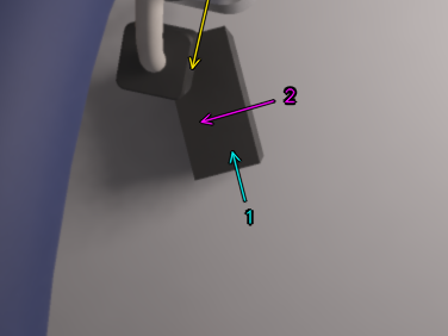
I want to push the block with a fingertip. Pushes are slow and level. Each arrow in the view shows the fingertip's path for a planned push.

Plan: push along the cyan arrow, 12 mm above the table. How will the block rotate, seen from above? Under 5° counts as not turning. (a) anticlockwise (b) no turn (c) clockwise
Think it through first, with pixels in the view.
The push goes from [245, 200] to [232, 152].
In the view, it goes mostly up.
The center of mass is at [215, 102].
The push's line passes through the center of mass.
Pushing up, through the center of mass, slides it with almost no turn.
Answer: b
